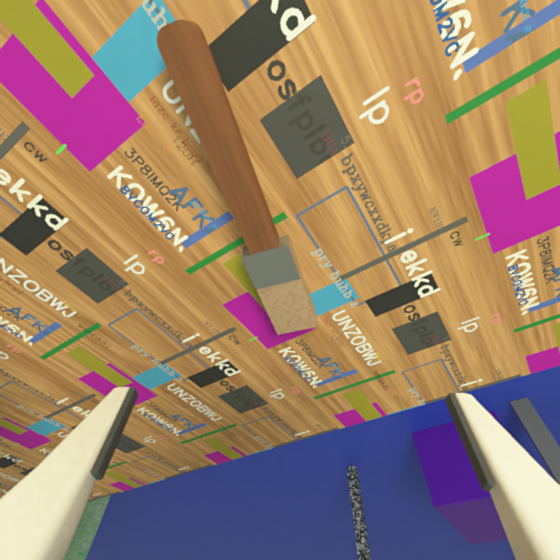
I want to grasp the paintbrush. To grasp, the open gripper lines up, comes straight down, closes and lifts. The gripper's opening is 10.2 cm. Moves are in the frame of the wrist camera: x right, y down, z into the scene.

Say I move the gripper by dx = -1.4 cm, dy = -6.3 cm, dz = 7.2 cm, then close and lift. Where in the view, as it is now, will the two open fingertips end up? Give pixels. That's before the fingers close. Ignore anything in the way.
(170, 233) and (353, 234)

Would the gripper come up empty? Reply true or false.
true

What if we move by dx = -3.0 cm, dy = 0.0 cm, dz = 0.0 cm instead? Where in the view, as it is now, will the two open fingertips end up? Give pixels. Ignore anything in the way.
(48, 390) and (353, 396)

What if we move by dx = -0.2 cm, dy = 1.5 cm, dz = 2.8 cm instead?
(162, 402) and (406, 407)
